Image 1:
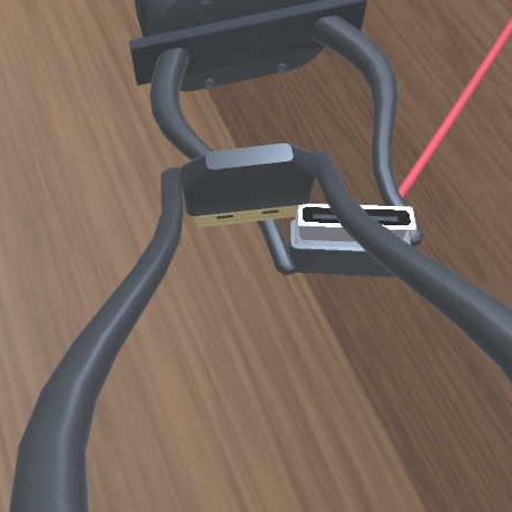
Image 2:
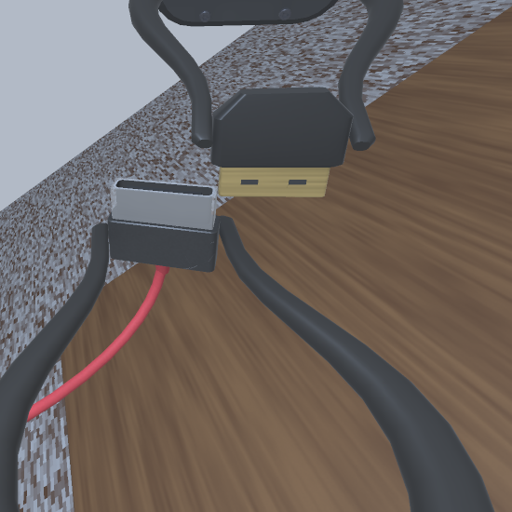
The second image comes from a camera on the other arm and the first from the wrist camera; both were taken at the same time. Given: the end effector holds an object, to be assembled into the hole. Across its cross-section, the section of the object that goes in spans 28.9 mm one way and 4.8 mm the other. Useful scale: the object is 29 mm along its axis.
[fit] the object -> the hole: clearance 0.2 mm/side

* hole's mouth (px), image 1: (355, 216)
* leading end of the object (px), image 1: (245, 215)
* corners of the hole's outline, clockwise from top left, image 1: (301, 206), (408, 210), (411, 226), (302, 222)
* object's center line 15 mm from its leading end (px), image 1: (247, 187)
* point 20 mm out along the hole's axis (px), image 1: (368, 173)
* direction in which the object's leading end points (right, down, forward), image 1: [0.10, 0.56, 0.82]
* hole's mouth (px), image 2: (163, 187)
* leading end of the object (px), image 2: (269, 193)
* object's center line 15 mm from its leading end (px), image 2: (276, 143)
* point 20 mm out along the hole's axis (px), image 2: (163, 124)
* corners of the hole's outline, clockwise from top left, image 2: (119, 179), (213, 187), (211, 196), (114, 187)
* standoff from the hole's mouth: 0.5 mm
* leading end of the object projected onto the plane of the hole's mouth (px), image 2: (269, 194)
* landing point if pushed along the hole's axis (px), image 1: (245, 216)

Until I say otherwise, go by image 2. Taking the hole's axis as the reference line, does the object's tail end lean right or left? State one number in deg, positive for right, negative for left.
0

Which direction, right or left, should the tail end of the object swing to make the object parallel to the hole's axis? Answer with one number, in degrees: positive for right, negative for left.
0

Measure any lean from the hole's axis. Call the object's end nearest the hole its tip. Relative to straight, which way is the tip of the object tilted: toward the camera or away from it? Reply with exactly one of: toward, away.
toward

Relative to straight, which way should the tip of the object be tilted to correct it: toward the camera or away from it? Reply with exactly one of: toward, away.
away

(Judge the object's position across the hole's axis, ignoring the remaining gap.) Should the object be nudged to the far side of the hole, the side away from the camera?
Yes

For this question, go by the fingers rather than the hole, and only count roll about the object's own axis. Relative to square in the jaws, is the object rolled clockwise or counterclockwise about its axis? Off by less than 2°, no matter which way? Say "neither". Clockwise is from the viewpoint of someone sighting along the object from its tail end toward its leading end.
neither

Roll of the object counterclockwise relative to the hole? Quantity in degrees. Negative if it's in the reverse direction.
+10

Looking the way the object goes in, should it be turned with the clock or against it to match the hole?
With it

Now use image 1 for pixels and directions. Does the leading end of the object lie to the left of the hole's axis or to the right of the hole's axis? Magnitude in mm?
29.9 mm left

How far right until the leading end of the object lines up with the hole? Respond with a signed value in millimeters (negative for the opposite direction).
+29.9
